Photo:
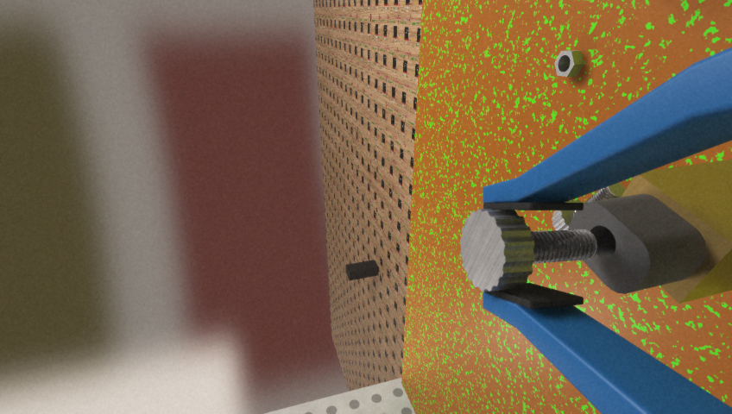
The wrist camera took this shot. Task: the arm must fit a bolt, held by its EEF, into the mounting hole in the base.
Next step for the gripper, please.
Swing the bolt's rear end 6 degrees toward the bottom of the picture and 2 degrees away from the viewer, pivoting on its tip. Then guide it straight in.
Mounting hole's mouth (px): (601,241)
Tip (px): (585,244)
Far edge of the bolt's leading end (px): (574,246)
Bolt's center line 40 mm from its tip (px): (494,249)
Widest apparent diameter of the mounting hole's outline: 34 px
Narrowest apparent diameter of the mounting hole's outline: 26 px
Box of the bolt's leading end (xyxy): [574, 229, 598, 259]
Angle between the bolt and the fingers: 91 degrees
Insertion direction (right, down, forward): [0.96, -0.13, 0.26]
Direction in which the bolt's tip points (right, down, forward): [0.96, -0.02, 0.27]
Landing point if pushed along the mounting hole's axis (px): (601,241)
